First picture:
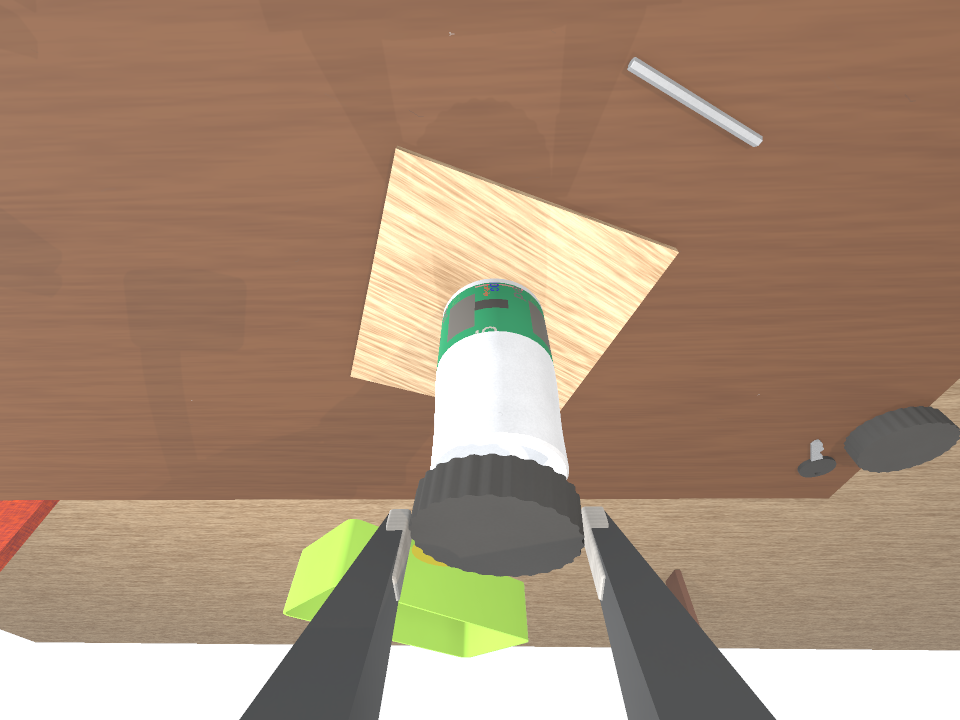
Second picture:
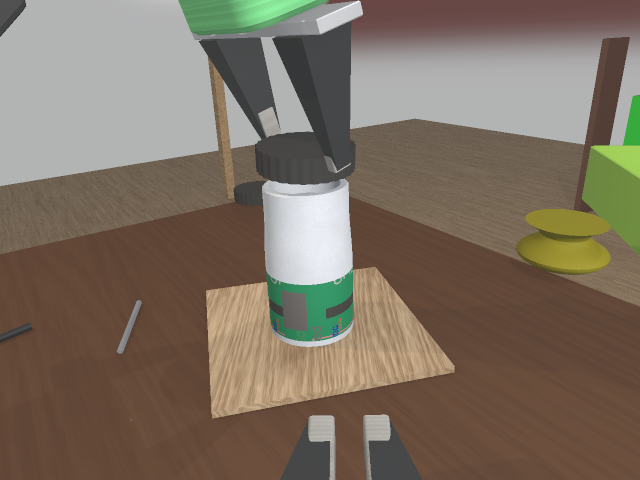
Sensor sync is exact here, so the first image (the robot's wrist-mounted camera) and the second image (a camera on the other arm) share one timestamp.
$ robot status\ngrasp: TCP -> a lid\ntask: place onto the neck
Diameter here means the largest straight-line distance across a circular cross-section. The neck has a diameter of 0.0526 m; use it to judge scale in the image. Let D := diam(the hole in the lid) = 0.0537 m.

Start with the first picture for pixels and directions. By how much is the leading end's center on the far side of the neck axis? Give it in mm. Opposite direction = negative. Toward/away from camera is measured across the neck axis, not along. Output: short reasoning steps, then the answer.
The first picture: leading end at (496, 502), neck at (499, 477)
The second picture: leading end at (305, 167), neck at (305, 183)
Let g be the gap along the axis, d the offset away from the first picture's camera, and s the offset to the right in the first picture
s ≈ -1.2 mm
In the first picture it looks 8.5 mm out along the axis: 0.85 g + 0.53 d = 8.5
In the second picture it looks 0.8 mm across the axis (right is positive): 0.83 d - 0.55 s = 0.8
Solving: g = 9.9 mm, d = 0.2 mm
Final answer: 0.2
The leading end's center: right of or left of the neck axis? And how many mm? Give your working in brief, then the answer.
Leading end at (496, 502), neck at (499, 477)
Gap along the axis ≈ 9.9 mm
Pushed straight on, it lands at (496, 478)
Its miss has a component of 3.3 px left
Scale that way ≈ 2.64 px/mm
Offset = 3.3 / 2.64 = 1.2 mm
Final answer: Left, 1.2 mm
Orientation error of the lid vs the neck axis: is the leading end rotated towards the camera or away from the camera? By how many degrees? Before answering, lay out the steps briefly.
Leading end at (496, 502)
10 mm back along its center line: (495, 529)
If it were straight, that would be at (497, 529)
The difference has a component of 0.2 px towards the camera
At about 1.35 px/mm, that's 0.2 / 1.35 = 0.1 mm
Its rear end leans asin(0.1 / 10) = 1° that way, so its leading end points away from the camera
Final answer: Away, 1°
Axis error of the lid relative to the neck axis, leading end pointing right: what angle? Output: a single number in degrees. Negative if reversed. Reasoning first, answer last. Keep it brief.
Leading end at (496, 502)
10 mm back along its center line: (495, 529)
If it were straight, that would be at (497, 529)
The difference has a component of 2.3 px left
At about 2.91 px/mm, that's 2.3 / 2.91 = 0.8 mm
Its rear end leans asin(0.8 / 10) = 5° that way, so its leading end points right
Final answer: 5
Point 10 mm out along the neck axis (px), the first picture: (500, 502)
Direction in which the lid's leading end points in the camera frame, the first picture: [0.09, -0.66, 0.74]
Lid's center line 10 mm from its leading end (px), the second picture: (305, 151)
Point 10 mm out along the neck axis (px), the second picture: (304, 167)
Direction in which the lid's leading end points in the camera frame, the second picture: [0.00, 0.89, 0.45]
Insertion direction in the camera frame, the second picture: [0.04, 0.92, 0.38]
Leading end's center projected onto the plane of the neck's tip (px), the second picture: (306, 183)
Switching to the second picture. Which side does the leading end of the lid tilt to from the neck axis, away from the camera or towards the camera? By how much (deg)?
Away, 4°
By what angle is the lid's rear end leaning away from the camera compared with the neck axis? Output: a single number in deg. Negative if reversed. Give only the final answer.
-4
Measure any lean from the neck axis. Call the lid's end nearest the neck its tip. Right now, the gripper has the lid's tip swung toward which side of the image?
Left
